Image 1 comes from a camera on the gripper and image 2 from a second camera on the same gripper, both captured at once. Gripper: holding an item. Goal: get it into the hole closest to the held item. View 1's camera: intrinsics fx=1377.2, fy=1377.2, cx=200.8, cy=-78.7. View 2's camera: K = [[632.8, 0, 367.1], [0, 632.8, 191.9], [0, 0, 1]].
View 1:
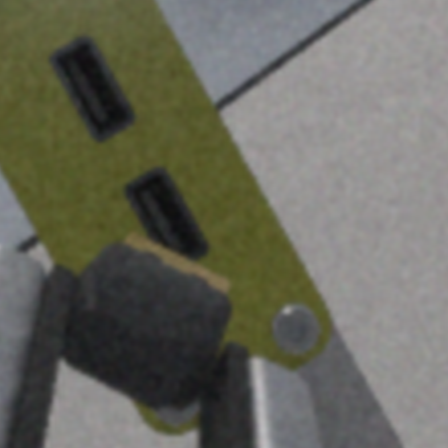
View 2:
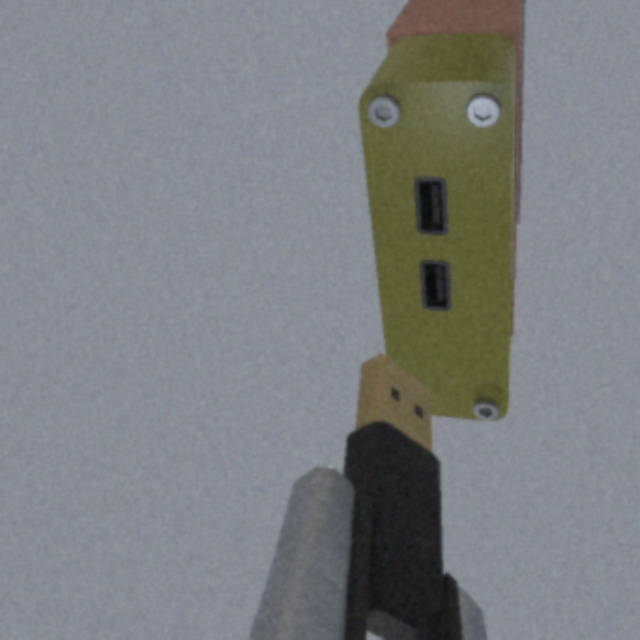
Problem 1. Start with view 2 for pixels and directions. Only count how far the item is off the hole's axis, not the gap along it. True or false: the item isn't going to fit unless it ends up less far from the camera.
True

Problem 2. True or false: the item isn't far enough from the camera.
False

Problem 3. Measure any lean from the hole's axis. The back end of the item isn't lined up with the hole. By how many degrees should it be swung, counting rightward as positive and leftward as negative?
-9.7°

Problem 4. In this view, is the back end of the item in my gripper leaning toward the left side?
No

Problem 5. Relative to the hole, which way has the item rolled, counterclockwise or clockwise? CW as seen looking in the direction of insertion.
counterclockwise

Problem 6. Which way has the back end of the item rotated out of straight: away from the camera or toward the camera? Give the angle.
Away from the camera, 6.1°

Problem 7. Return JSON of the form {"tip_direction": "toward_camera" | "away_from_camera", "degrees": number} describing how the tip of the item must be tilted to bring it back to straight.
{"tip_direction": "away_from_camera", "degrees": 6.1}
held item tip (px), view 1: (172, 275)
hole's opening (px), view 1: (166, 219)
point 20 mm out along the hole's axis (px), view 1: (177, 254)
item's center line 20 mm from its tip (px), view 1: (147, 318)
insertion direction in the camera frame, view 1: [-0.09, -0.01, 1.00]
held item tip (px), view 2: (396, 376)
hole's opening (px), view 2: (431, 206)
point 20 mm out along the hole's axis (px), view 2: (417, 261)
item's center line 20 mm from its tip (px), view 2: (392, 503)
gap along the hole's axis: 44.4 mm
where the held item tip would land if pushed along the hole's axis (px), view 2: (433, 224)
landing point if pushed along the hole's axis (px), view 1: (149, 192)
